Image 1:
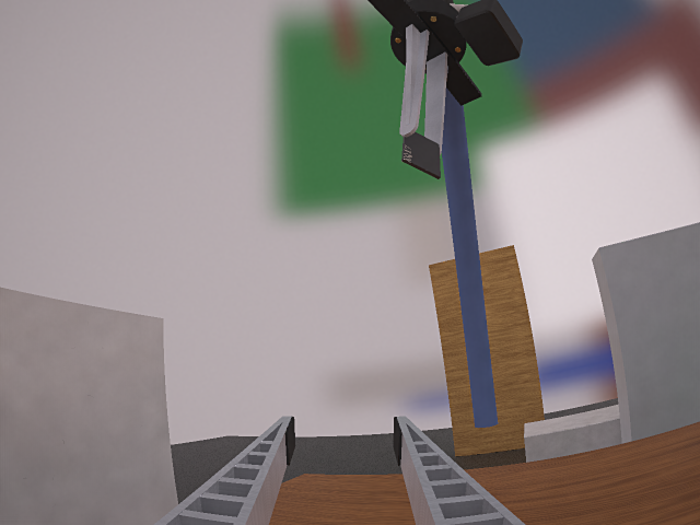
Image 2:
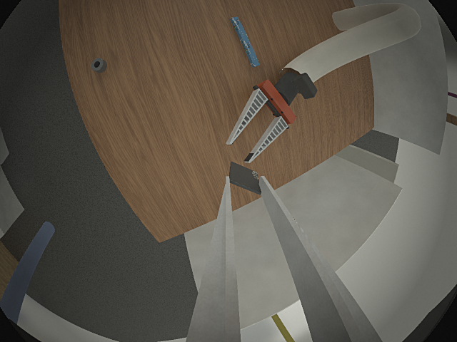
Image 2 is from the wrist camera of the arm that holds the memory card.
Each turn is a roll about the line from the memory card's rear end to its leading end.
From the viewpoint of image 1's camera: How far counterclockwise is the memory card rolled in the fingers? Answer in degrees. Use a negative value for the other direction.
+23
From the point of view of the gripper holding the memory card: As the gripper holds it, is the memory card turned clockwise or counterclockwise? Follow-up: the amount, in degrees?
Clockwise, 23°
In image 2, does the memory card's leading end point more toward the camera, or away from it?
Away
